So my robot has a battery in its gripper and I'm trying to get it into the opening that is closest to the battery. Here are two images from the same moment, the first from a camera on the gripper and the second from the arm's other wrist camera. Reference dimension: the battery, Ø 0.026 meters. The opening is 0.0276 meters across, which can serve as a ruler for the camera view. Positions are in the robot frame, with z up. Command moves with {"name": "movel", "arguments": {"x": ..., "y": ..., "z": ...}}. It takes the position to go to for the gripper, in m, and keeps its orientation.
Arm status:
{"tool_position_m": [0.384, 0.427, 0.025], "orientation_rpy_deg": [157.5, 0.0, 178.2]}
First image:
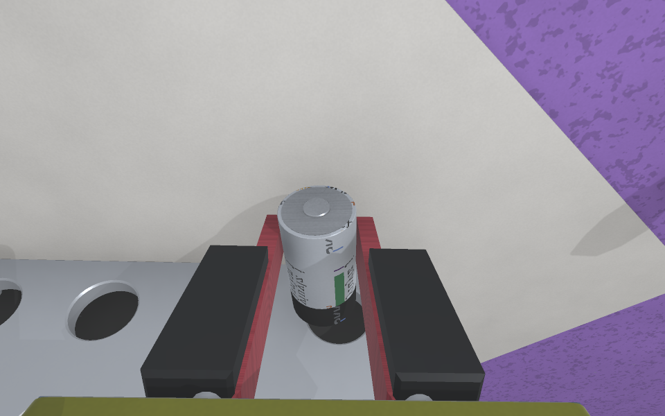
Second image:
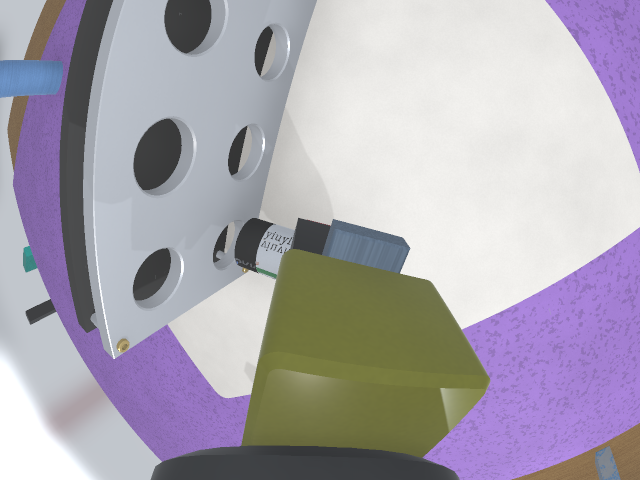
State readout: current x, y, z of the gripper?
[0.384, 0.427, 0.025]
